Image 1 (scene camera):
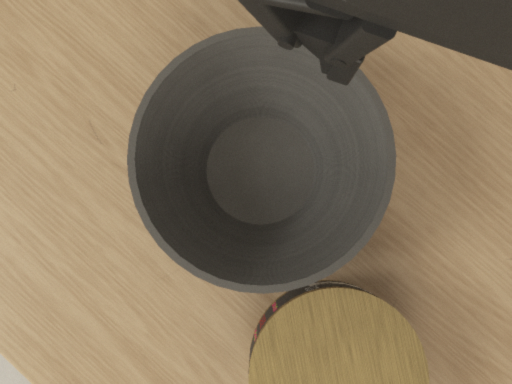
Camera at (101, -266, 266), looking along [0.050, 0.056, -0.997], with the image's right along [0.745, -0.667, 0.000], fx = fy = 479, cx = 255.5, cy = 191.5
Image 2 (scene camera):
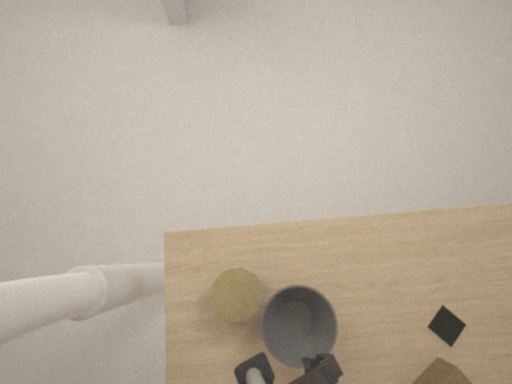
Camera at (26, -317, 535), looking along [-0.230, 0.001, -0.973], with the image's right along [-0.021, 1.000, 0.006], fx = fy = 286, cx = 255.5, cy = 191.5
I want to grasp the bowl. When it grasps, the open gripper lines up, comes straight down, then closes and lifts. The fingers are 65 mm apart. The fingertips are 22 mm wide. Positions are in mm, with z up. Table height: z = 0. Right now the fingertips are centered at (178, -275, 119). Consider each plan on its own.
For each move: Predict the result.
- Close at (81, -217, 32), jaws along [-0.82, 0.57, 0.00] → It swings in the fingers, since they grip too far from its center of mass.
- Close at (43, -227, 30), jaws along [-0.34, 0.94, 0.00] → A finger hits the bowl on the way in.
